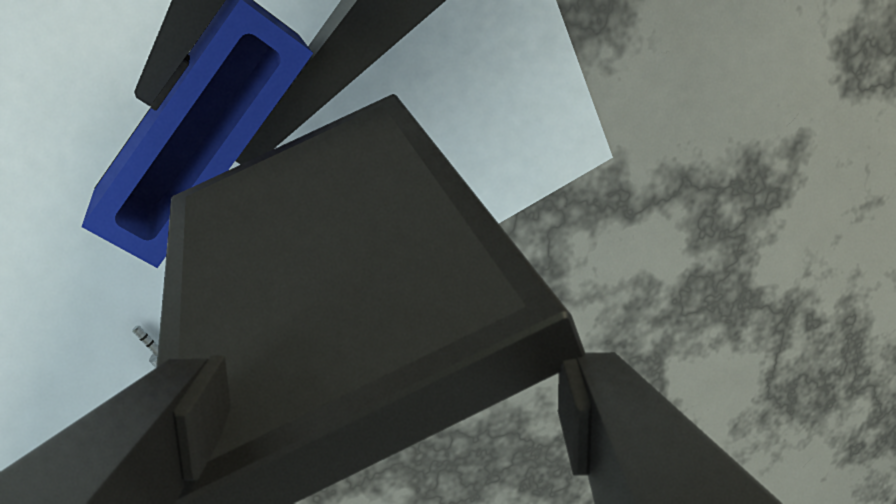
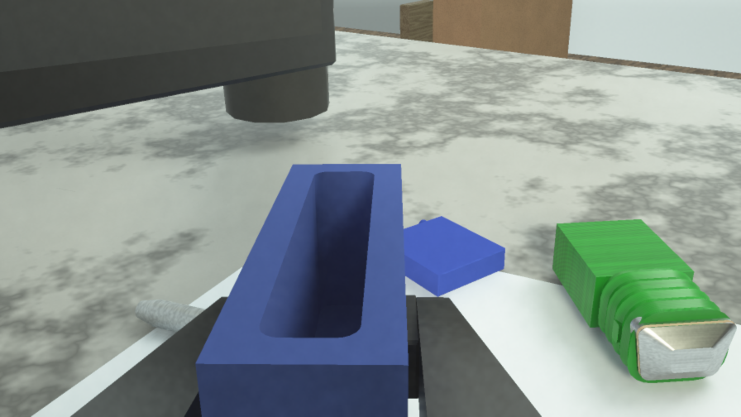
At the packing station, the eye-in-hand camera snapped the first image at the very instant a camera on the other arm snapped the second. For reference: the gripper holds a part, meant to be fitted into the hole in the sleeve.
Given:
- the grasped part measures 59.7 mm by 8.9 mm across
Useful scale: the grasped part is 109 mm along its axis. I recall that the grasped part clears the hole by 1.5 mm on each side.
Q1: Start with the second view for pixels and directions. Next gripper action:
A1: Tilt the part's rear end 3° closer to the camera, pivoting on its tip. Turn it 29° counterclockwise, as seen from its rear end. Move the part 0.0194 m right and 0.0105 m farther from the camera. Then slide it straight in.

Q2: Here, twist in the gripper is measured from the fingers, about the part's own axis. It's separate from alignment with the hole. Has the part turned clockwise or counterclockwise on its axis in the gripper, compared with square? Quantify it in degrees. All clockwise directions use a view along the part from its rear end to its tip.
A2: Counterclockwise, 20°
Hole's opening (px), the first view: [197, 140]
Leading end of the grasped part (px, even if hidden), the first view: [291, 159]
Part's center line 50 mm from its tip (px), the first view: [316, 245]
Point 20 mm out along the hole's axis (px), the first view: [197, 161]
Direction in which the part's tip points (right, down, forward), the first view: [-0.26, -0.42, 0.87]
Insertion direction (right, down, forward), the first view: [-0.27, -0.38, 0.88]
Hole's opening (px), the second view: [331, 231]
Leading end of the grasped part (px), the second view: [178, 88]
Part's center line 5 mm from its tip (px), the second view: [174, 47]
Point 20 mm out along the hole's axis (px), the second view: [326, 103]
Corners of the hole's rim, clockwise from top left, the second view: [315, 171], [374, 171], [360, 338], [254, 337]
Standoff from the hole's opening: 0.0249 m
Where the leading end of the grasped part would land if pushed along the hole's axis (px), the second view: [199, 270]
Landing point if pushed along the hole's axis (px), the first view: [281, 133]
